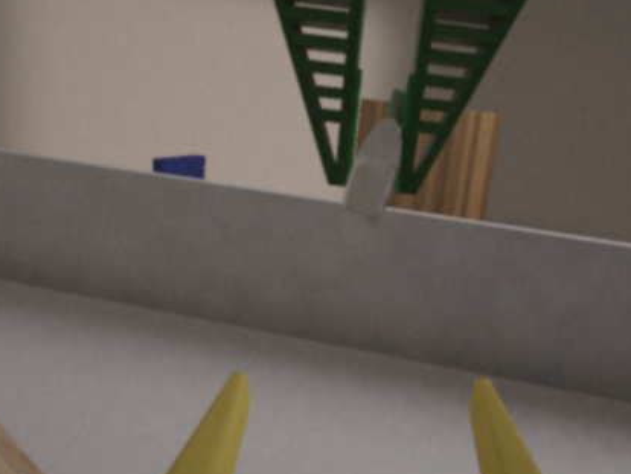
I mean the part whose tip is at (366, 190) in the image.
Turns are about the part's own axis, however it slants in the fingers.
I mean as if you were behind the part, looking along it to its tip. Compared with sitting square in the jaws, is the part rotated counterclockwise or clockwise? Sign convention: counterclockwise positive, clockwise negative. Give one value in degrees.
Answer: 11.5
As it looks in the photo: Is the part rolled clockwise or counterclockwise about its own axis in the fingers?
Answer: Clockwise
